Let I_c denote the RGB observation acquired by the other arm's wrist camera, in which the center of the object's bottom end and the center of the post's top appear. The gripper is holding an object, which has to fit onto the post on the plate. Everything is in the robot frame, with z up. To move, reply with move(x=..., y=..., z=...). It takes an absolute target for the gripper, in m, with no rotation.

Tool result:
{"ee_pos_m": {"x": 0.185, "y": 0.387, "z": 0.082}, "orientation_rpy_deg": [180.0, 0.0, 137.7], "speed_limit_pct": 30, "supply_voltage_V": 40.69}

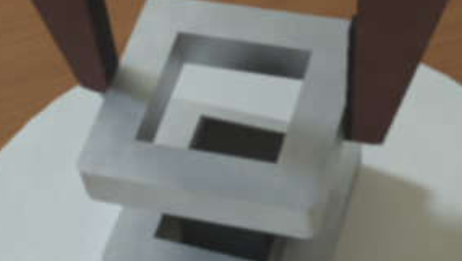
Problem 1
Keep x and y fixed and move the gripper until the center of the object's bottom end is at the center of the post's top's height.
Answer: move(x=0.185, y=0.387, z=0.074)
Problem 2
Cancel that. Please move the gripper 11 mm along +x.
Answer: move(x=0.196, y=0.387, z=0.082)
